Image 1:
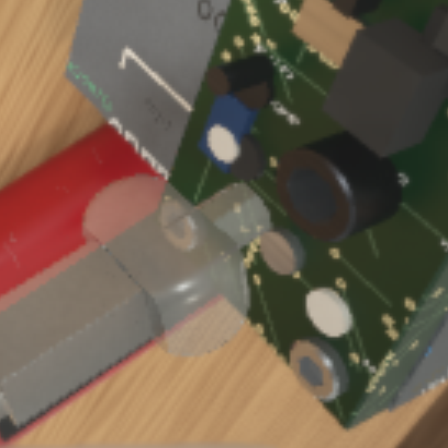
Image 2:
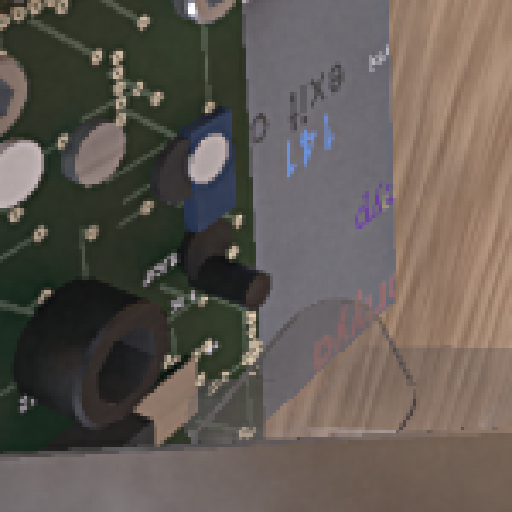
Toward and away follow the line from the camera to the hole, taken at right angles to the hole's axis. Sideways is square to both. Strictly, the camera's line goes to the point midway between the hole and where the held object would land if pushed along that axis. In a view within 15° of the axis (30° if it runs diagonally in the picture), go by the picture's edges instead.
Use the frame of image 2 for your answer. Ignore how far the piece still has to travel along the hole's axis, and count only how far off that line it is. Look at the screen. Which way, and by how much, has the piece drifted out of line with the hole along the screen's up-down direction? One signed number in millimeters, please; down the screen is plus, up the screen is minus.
+0.7 mm

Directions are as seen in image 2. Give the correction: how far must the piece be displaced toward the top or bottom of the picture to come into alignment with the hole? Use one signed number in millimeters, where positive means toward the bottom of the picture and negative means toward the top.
-0.7 mm

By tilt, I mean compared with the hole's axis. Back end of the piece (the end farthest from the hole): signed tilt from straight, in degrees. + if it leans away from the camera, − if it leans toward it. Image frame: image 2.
-15°

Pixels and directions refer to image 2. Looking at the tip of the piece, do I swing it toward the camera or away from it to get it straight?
Toward

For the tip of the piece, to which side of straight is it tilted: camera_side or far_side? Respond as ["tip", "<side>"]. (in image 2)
["tip", "far_side"]

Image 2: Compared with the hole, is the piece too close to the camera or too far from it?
Too far

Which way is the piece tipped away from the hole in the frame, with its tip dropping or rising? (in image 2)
dropping

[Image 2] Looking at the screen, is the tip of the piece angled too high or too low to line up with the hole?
Too low

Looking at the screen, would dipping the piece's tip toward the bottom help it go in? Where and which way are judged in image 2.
No
